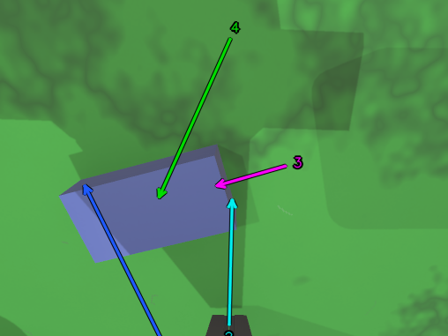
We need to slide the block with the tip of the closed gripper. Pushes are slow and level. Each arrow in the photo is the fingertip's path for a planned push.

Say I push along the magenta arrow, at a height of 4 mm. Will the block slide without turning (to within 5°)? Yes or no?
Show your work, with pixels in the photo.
The push goes from [285, 166] to [217, 185].
In the photo, it goes mostly left.
The center of mass is at [155, 203].
The push's line passes through the center of mass.
Pushing left, through the center of mass, slides it with almost no turn.
Answer: Yes
